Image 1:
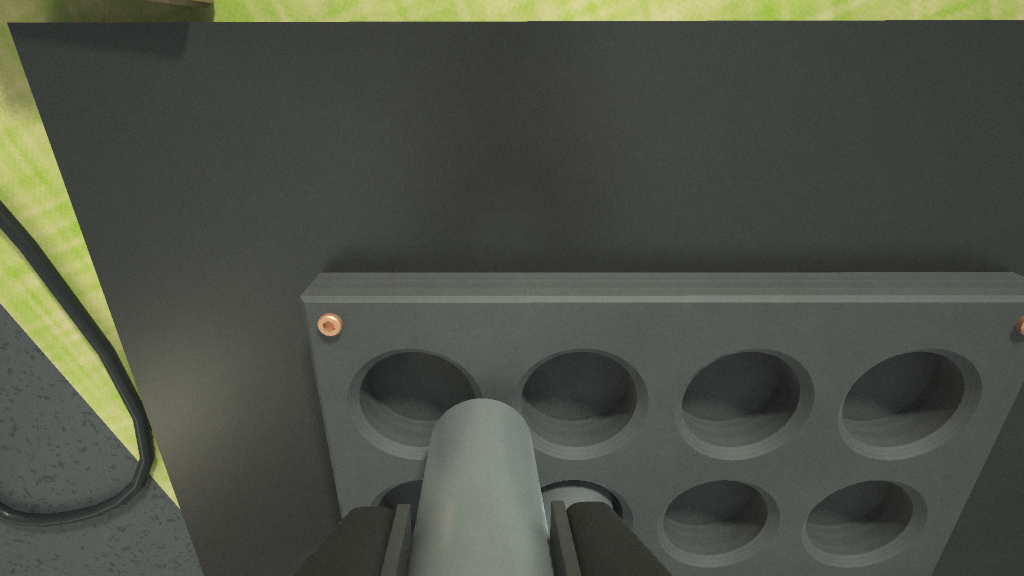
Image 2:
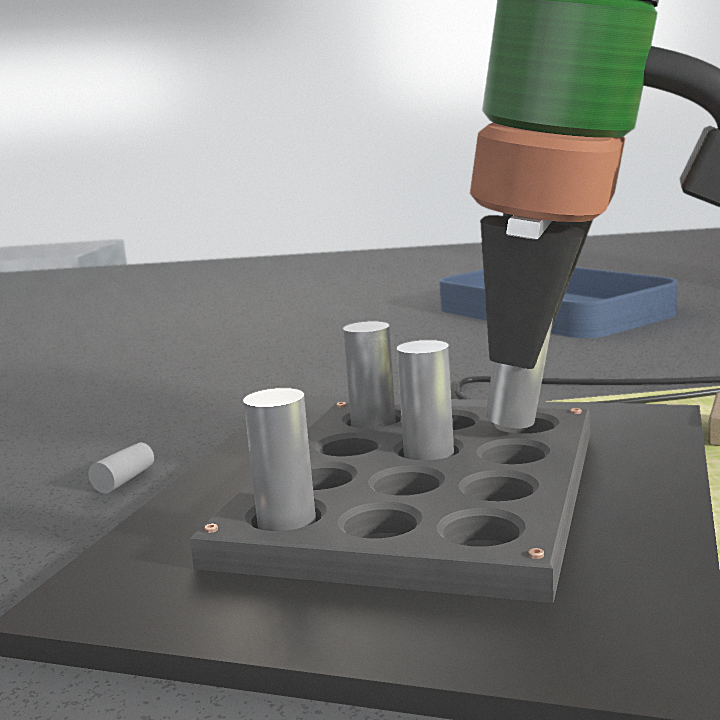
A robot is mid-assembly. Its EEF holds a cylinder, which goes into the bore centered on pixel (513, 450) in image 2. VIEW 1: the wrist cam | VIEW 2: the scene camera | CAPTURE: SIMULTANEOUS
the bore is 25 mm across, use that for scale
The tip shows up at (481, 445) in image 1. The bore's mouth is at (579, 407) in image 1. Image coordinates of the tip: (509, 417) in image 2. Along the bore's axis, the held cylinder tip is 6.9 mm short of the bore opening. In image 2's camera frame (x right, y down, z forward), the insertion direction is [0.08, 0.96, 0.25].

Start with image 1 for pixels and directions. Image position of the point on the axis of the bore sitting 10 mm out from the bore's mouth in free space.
(585, 439)

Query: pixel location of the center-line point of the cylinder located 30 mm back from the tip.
(481, 549)

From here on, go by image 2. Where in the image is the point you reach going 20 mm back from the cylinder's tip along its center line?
(517, 373)

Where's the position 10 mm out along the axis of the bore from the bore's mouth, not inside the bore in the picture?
(512, 427)

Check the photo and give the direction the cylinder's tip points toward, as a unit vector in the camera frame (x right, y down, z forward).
[-0.09, 0.93, 0.36]

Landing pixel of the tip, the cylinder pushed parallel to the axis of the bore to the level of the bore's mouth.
(510, 432)

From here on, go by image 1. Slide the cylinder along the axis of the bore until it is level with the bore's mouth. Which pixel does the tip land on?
(483, 423)

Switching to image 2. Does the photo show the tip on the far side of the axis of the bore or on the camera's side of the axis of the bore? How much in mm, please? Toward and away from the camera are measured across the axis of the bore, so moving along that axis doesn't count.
Far side, 21 mm

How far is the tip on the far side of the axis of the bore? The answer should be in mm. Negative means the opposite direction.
21

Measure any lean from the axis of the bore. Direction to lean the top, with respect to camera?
Away from the camera.

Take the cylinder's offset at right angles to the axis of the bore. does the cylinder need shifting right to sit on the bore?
yes

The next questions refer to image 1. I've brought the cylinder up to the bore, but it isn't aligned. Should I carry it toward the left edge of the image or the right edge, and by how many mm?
The right edge, 21 mm
